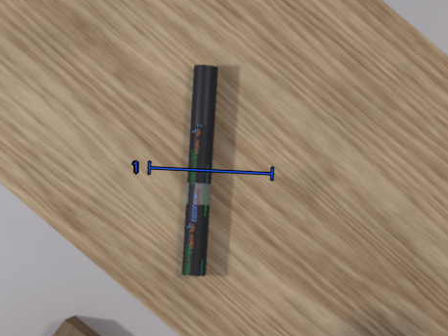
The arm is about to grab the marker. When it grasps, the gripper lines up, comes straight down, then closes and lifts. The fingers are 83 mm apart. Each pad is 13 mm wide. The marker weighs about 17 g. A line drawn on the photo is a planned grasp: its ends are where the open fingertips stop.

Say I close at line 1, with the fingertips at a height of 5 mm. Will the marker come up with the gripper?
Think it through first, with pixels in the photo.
Open fingertips: (149, 167) and (272, 173)
Way in: clear.
The fingers overlap it by 11 mm from their tips.
Width at the pads: 15 mm
Once gripped, the pads press on it head-on.
Weight: about 17 g
Center of mass: (200, 170), 0 mm horizontally from the middle of where it's gripped
The pads can hold that.
Answer: Yes
